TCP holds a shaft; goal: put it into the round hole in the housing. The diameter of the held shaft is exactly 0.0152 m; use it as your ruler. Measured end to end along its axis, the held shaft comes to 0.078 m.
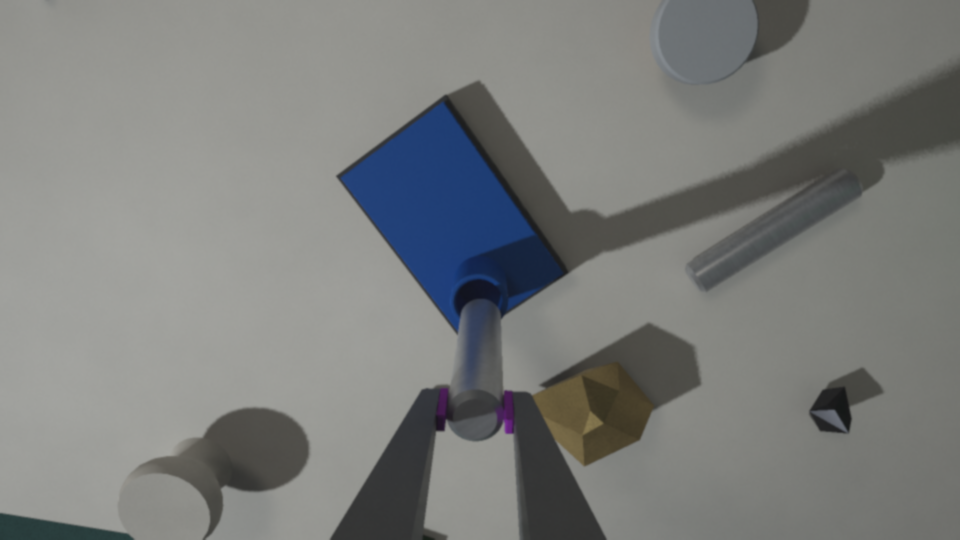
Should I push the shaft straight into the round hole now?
Not yet. Move the shaft 3 mm nearer to the camera. Then slide it straight in.
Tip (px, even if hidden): (480, 316)
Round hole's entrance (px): (479, 302)
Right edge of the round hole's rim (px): (502, 302)
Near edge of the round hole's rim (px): (479, 279)
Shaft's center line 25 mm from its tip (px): (479, 341)
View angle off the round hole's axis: 19°
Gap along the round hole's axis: 7 mm
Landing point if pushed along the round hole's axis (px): (481, 310)
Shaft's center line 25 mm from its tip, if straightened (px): (480, 341)
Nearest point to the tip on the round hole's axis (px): (478, 308)
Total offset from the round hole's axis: 3 mm
